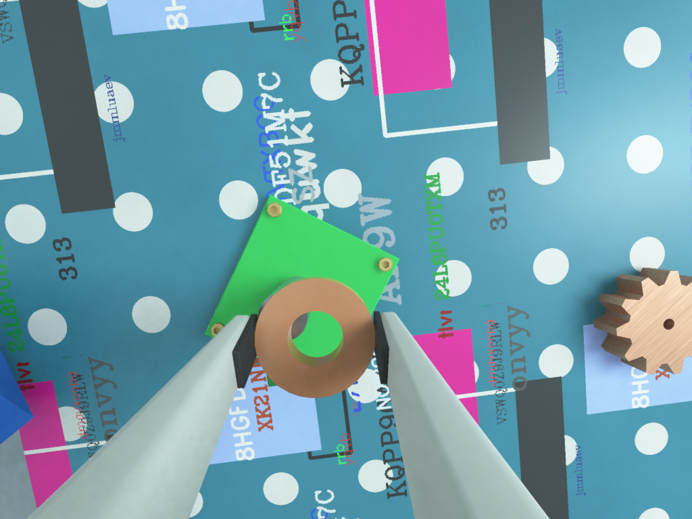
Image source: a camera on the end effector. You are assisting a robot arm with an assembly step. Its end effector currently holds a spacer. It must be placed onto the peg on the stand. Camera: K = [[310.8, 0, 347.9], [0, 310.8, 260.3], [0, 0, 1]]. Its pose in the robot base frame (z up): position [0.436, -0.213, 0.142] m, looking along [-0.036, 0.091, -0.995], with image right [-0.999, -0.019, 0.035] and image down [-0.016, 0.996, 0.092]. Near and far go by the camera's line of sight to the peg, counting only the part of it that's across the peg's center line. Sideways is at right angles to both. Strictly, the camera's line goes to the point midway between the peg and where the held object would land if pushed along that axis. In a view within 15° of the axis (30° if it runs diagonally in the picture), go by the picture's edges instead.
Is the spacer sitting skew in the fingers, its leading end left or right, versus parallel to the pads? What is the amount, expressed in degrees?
left, 1 degree
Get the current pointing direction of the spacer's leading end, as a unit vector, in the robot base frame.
[0.01, 0.06, -1.00]
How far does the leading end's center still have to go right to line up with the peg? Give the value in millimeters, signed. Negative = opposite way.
-13.0
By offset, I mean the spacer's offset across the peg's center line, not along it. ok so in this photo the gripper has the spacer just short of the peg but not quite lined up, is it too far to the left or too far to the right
too far to the right
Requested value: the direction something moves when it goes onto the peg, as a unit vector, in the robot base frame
[0.00, 0.00, -1.00]
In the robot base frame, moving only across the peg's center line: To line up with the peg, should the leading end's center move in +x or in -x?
+x
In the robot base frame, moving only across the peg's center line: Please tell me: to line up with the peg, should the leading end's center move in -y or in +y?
-y
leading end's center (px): (317, 331)
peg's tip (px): (282, 317)
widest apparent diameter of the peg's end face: 50 px
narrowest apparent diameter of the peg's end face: 48 px
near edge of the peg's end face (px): (291, 294)
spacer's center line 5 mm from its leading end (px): (316, 335)
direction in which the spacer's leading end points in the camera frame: [-0.05, -0.03, 1.00]
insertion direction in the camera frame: [-0.03, -0.09, 1.00]
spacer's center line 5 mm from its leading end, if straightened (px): (316, 336)
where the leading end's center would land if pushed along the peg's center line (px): (317, 330)
